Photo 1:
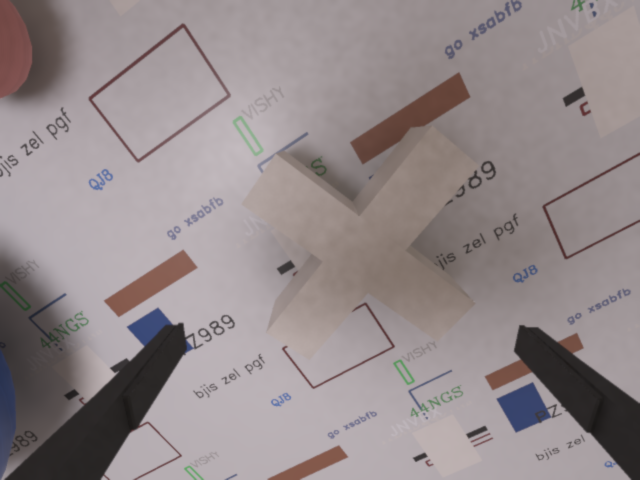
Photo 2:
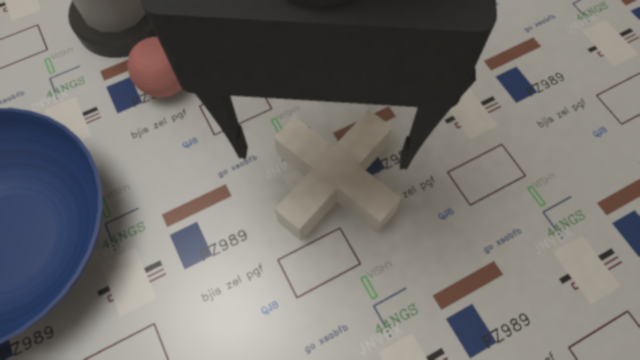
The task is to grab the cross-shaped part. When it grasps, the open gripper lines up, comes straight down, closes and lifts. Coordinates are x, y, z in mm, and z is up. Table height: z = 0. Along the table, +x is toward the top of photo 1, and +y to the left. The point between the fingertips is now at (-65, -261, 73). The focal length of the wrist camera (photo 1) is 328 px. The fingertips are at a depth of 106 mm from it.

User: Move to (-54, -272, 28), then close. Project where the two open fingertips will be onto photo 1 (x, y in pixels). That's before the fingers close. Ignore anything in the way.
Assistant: (246, 257) and (487, 258)

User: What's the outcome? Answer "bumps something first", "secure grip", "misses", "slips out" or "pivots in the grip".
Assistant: secure grip

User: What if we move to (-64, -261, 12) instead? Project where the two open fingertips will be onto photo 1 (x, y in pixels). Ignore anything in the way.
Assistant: (233, 263) and (447, 265)

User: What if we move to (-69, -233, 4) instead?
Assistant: (184, 267) and (387, 268)

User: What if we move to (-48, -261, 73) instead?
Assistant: (179, 288) and (525, 290)
